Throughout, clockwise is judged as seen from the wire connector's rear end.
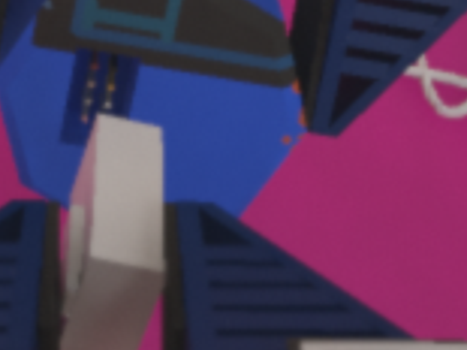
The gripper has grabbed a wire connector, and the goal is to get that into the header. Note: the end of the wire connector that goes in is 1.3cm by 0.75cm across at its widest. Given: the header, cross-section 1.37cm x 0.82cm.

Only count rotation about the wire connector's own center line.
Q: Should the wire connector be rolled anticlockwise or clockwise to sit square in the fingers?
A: Anticlockwise
